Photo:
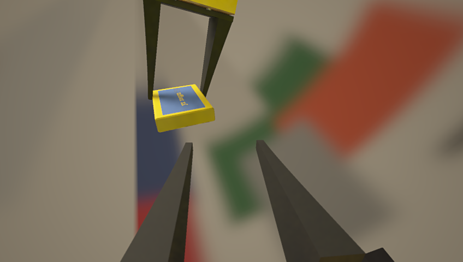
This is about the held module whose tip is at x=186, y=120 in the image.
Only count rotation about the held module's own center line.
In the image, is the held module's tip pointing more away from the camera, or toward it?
Toward

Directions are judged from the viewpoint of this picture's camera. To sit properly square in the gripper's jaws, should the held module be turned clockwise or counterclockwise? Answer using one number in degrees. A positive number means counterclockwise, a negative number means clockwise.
-17
